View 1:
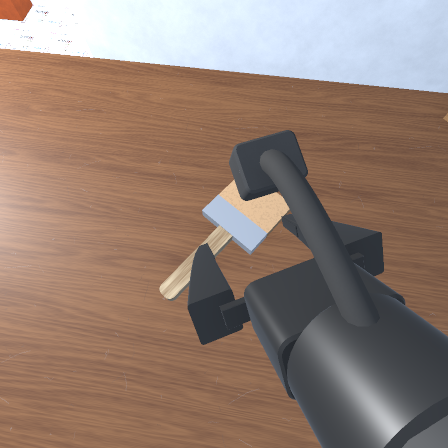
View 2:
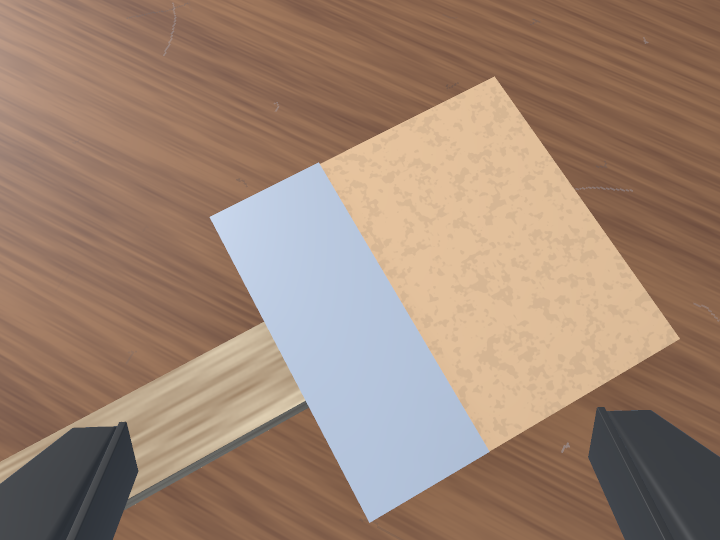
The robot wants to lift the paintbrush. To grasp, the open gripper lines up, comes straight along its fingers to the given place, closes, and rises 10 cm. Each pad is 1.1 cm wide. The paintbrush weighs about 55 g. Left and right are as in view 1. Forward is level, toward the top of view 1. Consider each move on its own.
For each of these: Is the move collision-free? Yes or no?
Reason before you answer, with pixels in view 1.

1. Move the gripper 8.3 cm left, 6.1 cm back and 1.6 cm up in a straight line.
Path of the gripper's tip: (246, 234) to (152, 293)
Height above the table: 2.7 cm to 4.3 cm
Nothing is in the way.
Answer: Yes

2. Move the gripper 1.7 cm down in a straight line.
Path of the gripper's tip: (246, 234) to (245, 240)
Height above the table: 2.7 cm to 1.0 cm
After 1.1 cm, a finger hits the paintbrush at (210, 255).
Answer: No

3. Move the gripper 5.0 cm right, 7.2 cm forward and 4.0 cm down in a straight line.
Path of the gripper's tip: (246, 234) to (283, 190)
Height above the table: 2.7 cm to -1.3 cm
After 2.8 cm, a finger hits the paintbrush at (224, 236).
Answer: No

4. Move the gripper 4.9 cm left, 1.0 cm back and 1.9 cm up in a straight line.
Path of the gripper's tip: (246, 234) to (194, 236)
Height above the table: 2.7 cm to 4.6 cm
Nothing is in the way.
Answer: Yes

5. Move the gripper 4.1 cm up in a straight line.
Path of the gripper's tip: (246, 234) to (248, 216)
Height above the table: 2.7 cm to 6.8 cm
Nothing is in the way.
Answer: Yes
